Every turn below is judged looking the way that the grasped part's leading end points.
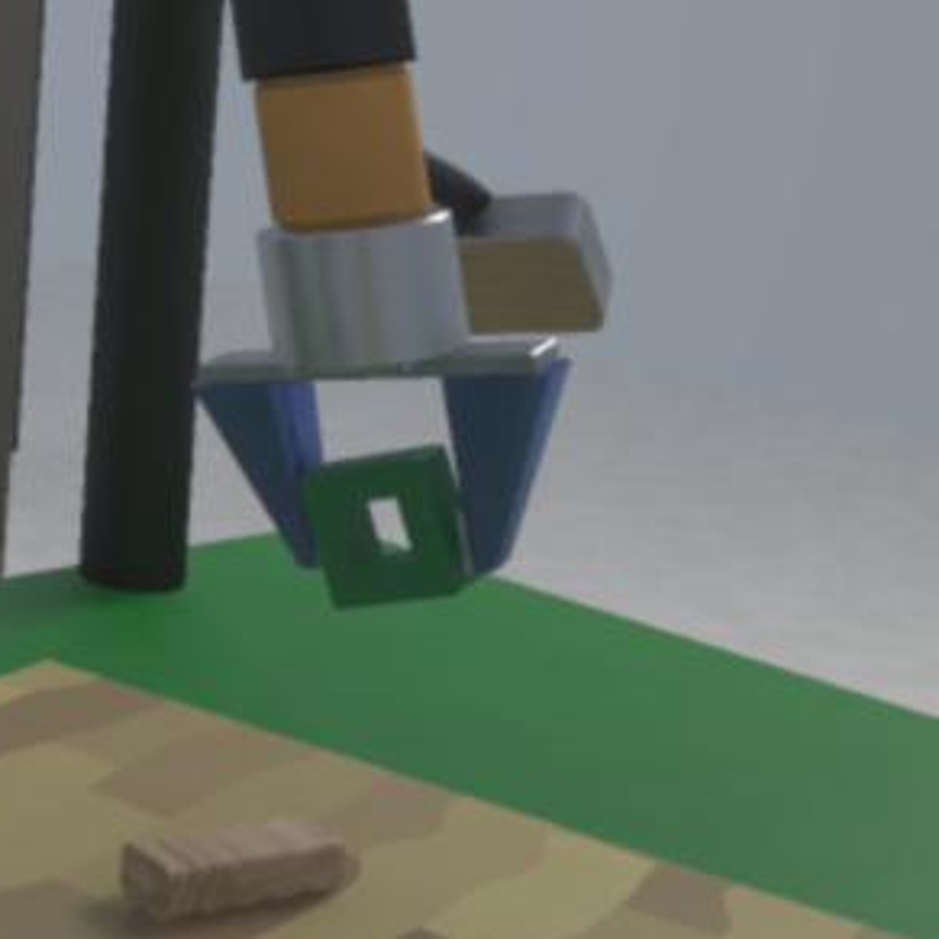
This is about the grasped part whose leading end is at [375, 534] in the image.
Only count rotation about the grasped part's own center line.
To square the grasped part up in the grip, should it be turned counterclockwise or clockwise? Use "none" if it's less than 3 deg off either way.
Counterclockwise
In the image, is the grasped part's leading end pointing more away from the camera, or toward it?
Toward
